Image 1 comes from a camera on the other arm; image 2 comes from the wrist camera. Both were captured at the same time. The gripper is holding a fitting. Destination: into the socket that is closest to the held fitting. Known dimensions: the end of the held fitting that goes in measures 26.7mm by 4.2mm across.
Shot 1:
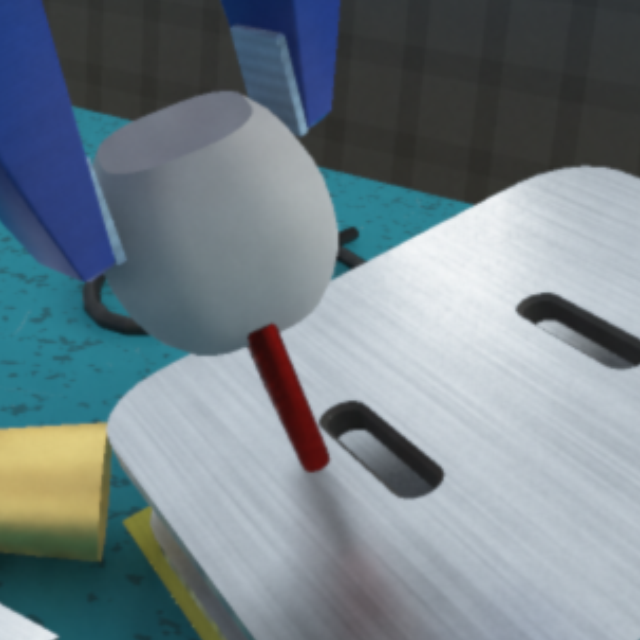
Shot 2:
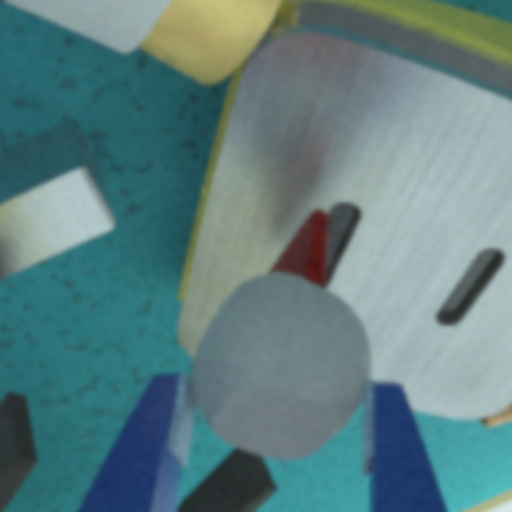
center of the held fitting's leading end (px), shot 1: (298, 425)
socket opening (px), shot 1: (378, 446)
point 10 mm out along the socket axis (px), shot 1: (360, 392)
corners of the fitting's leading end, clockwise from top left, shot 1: (266, 391), (290, 381), (332, 463), (306, 475)
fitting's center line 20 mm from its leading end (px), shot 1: (250, 312)
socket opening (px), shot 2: (328, 249)
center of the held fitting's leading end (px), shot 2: (295, 248)
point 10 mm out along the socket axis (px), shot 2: (328, 278)
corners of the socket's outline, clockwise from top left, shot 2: (336, 202), (361, 210), (322, 291), (300, 285)
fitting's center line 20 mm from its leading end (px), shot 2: (287, 311)
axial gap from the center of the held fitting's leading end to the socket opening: 7.6 mm
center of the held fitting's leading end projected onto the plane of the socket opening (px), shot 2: (297, 227)
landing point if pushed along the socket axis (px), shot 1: (312, 465)
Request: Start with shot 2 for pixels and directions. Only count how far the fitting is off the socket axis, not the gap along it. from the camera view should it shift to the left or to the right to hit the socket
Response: to the right
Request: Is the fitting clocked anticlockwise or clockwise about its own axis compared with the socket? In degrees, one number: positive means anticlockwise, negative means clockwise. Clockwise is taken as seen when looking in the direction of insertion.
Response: -11.9
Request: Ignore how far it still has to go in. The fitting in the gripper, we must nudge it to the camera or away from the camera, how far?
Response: Away from the camera, 6.5 mm.
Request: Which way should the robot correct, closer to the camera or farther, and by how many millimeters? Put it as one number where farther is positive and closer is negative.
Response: +6.5 mm
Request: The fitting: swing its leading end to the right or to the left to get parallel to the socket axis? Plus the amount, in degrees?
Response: left, 1.4°
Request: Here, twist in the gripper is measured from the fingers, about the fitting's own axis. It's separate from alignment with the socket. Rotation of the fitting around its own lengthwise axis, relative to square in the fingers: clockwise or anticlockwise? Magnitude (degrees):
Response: clockwise, 30.5°
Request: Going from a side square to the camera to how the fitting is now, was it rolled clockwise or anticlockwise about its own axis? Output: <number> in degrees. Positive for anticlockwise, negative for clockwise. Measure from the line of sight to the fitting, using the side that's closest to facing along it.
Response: -23.0
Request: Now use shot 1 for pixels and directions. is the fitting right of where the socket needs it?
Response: no
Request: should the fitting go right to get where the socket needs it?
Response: yes
